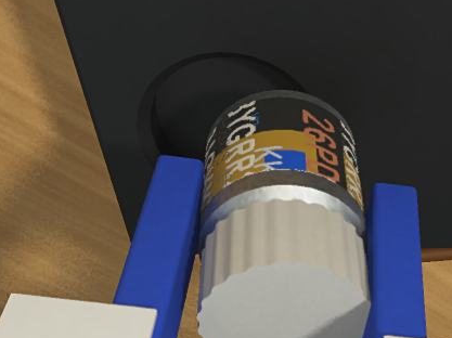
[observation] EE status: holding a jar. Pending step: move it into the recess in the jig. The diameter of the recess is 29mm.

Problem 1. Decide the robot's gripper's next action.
Swing the jar's tail end 3.6° left, pivoting on its leading end. Shift the jar 8.7 mm left and 4.3 mm away from the camera. Then slide it straight in.
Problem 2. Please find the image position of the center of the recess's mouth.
[231, 138]
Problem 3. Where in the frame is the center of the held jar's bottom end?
[281, 148]
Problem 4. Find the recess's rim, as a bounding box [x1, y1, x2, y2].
[148, 63, 312, 201]
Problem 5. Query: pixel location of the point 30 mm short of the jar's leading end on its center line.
[284, 276]
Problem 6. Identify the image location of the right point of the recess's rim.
[312, 149]
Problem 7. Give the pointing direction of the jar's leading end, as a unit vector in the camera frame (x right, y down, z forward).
[-0.06, -0.75, 0.66]
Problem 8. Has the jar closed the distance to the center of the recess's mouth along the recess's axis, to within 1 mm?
No
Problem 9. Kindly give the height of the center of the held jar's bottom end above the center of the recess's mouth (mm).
6.8 mm
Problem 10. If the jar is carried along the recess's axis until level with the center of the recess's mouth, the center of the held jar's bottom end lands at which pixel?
[282, 124]
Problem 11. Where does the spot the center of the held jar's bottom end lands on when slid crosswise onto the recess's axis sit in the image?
[227, 161]
